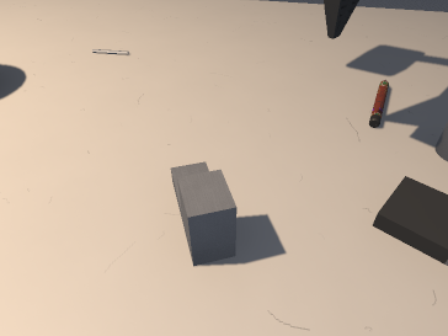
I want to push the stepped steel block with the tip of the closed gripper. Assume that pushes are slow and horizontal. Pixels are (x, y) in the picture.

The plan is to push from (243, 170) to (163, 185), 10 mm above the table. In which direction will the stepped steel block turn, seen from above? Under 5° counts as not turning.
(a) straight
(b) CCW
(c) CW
b
